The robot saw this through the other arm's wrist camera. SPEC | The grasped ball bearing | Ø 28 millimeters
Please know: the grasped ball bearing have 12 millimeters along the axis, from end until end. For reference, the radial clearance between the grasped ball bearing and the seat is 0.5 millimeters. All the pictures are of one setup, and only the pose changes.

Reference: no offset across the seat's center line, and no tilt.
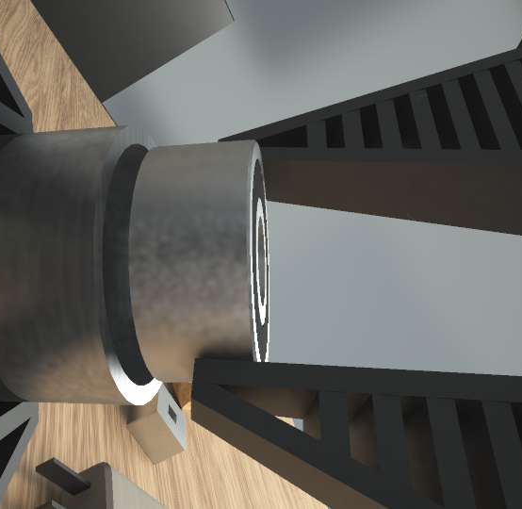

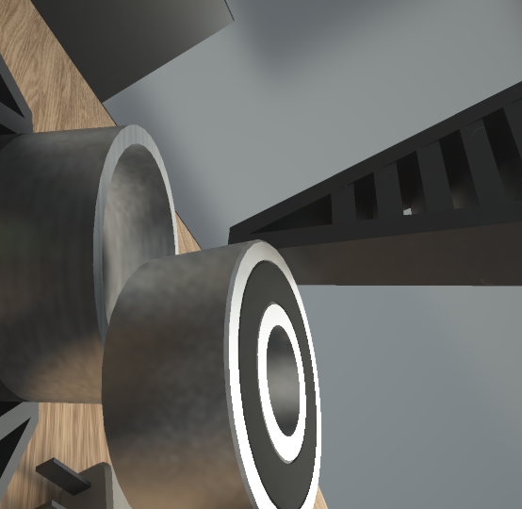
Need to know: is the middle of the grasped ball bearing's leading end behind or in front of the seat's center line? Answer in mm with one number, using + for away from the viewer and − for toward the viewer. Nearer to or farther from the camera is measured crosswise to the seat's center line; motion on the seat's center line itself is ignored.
-5.1
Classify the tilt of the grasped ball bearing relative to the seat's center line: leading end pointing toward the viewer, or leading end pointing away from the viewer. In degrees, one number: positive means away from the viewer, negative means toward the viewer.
+14
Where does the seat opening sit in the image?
x=147, y=264

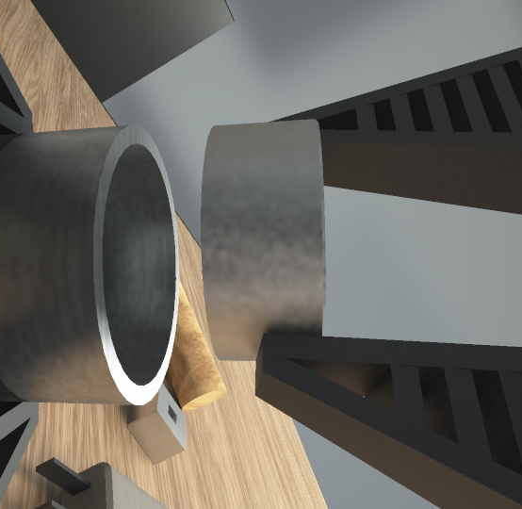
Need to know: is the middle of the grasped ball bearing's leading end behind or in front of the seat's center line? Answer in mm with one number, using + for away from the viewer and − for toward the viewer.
+1.4
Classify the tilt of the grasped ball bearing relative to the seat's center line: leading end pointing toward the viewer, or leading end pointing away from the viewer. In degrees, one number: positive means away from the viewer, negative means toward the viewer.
-1
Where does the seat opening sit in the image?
x=147, y=264

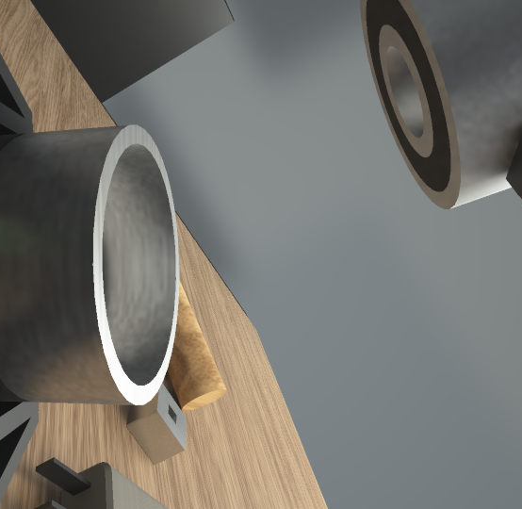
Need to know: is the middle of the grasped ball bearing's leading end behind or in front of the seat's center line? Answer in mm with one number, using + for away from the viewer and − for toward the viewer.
+3.4
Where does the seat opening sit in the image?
x=147, y=264

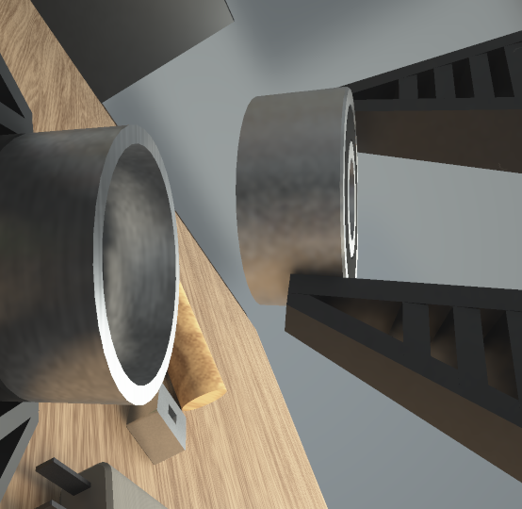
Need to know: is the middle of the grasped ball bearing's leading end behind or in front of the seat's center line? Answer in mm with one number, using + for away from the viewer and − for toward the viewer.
+10.4
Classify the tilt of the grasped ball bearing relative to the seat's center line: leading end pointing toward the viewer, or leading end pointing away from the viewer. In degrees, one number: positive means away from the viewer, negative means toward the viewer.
+9
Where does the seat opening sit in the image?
x=147, y=264

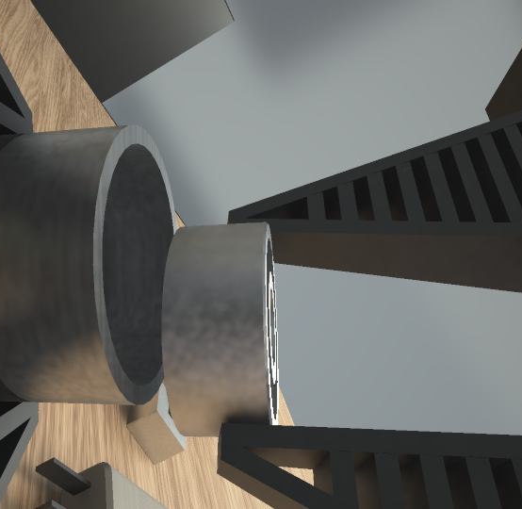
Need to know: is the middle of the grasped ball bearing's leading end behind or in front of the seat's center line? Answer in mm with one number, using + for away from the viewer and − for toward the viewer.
+9.0
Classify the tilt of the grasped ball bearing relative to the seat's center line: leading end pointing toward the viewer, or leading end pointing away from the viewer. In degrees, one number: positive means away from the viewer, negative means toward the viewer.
0
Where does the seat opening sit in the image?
x=147, y=264

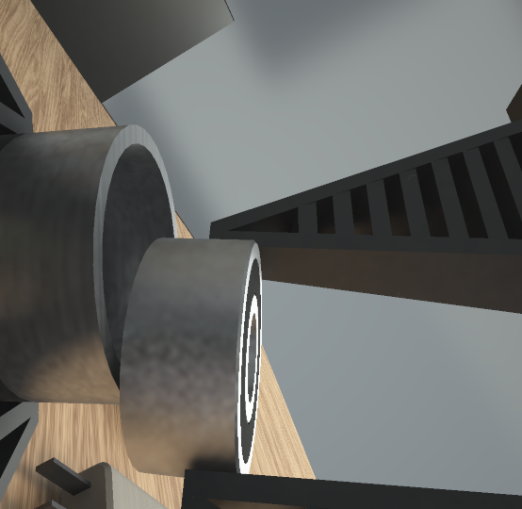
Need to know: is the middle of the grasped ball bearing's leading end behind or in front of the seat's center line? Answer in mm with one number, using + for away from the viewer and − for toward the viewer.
+1.9
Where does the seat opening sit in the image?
x=147, y=264

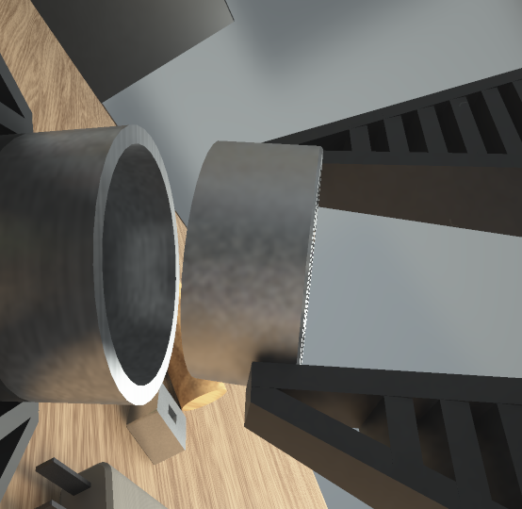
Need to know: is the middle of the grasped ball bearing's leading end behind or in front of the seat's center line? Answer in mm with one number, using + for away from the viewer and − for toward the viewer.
+0.3
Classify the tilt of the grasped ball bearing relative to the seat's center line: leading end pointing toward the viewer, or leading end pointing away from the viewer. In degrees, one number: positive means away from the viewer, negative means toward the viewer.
+2
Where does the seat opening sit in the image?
x=147, y=264
